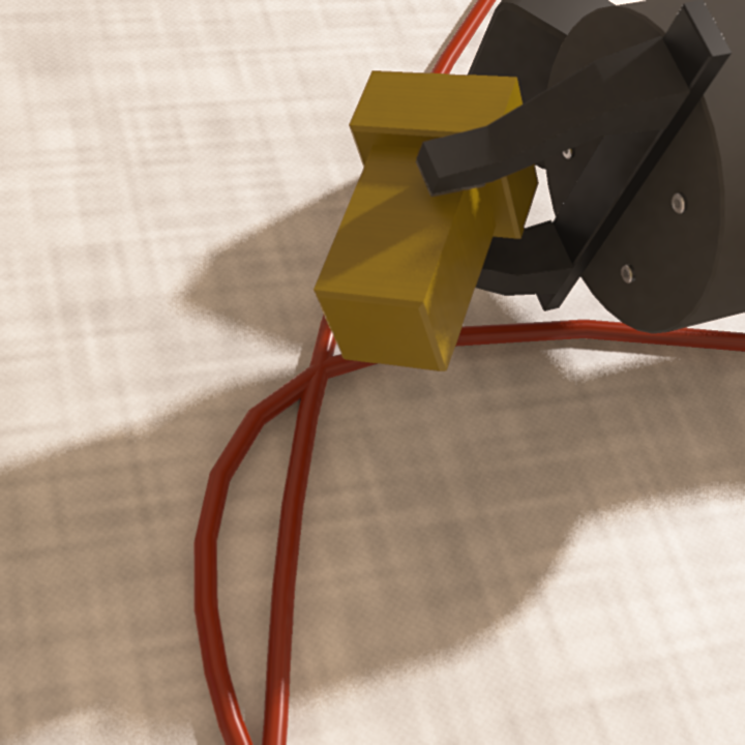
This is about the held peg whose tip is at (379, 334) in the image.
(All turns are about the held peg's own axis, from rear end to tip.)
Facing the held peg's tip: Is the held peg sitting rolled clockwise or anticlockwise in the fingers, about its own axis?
Anticlockwise
